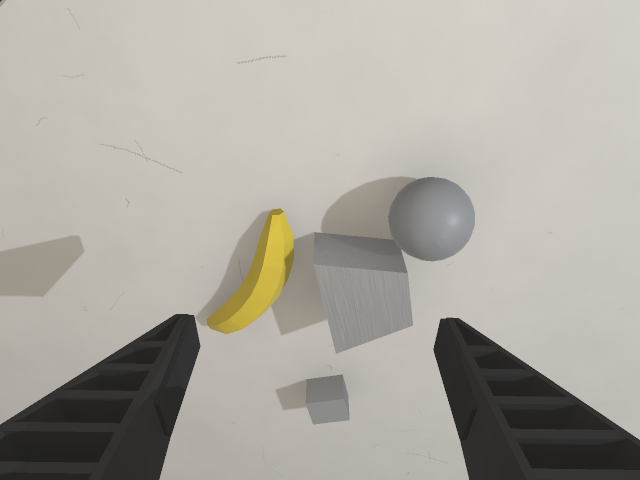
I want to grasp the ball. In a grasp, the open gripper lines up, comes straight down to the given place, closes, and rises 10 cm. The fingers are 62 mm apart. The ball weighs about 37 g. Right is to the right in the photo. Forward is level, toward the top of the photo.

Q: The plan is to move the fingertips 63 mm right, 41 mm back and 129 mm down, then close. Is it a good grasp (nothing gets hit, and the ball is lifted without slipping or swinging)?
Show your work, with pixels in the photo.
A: Open fingertips: [374, 220] and [482, 222]
Their height above the table: 29 mm
Way in: clear.
The fingers overlap it by 20 mm from their tips.
Width at the pads: 47 mm
Once gripped, the pads press on it about 10° from head-on.
Weight: about 37 g
Center of mass: [430, 219], 1 mm horizontally from the middle of where it's gripped
The pads can hold that.
Answer: Yes.

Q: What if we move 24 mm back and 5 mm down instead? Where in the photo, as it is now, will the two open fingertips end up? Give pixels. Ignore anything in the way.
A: [214, 377] and [420, 380]

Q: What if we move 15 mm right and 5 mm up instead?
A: [251, 344] and [499, 348]

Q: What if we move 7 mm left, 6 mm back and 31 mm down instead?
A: [203, 275] and [390, 278]

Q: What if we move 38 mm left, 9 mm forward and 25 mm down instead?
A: [85, 247] and [293, 250]

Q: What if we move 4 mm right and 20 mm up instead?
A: [192, 396] and [474, 400]

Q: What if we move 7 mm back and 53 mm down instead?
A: [235, 242] and [400, 245]

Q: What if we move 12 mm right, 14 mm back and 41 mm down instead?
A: [266, 276] and [438, 279]
